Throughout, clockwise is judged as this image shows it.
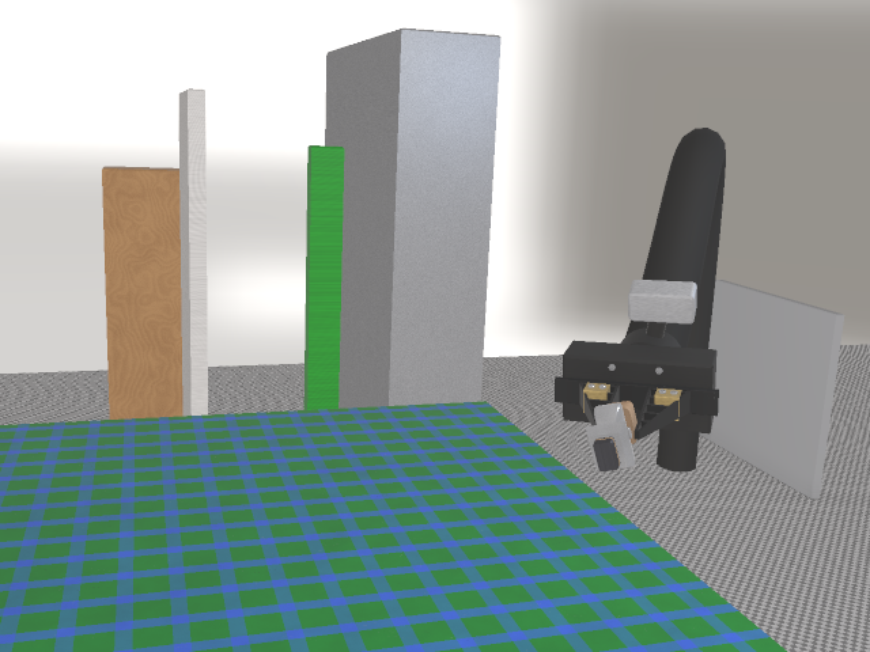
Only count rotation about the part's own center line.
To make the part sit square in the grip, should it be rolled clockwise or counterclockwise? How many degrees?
14.0 deg clockwise

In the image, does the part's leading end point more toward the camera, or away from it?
Toward
